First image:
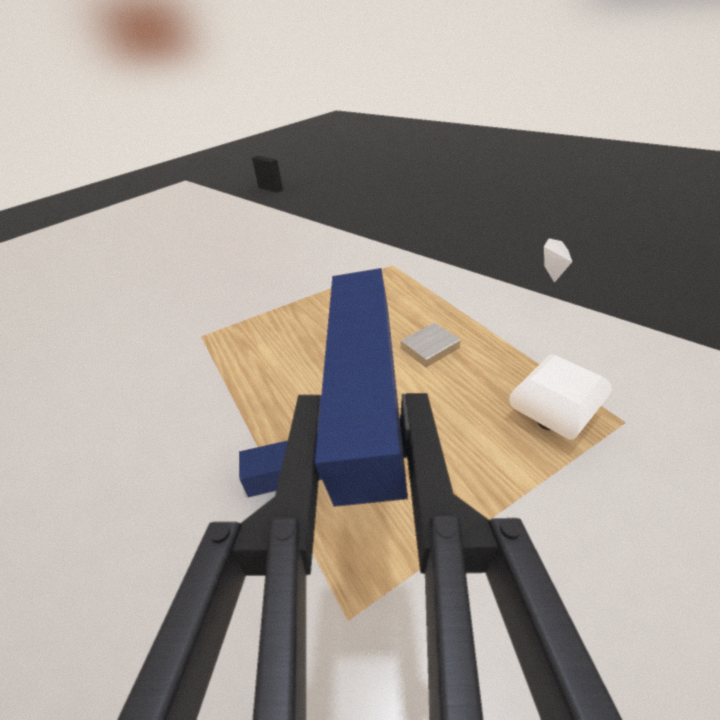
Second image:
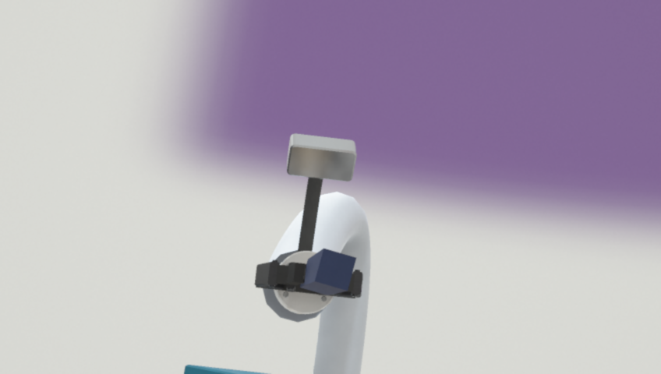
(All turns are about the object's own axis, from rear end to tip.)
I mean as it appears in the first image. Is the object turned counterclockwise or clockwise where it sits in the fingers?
counterclockwise

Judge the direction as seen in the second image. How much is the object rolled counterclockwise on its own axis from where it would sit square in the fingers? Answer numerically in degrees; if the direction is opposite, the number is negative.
-9.5

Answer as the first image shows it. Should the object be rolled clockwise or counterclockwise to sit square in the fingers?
clockwise
